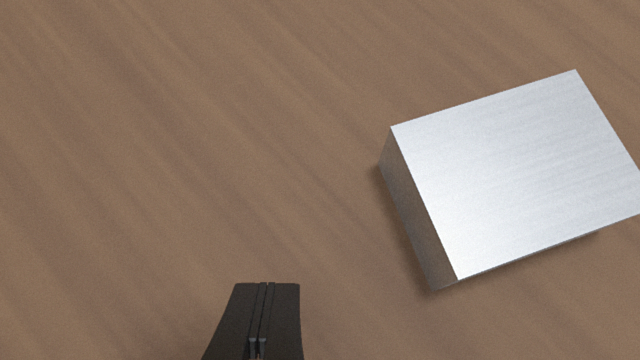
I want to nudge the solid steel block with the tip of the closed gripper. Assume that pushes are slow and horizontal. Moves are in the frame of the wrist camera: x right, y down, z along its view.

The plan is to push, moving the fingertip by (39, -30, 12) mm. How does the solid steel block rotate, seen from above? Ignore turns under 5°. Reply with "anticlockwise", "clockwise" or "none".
clockwise

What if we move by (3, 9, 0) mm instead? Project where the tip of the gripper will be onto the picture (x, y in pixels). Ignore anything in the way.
(282, 330)

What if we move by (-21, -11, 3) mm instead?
(178, 238)
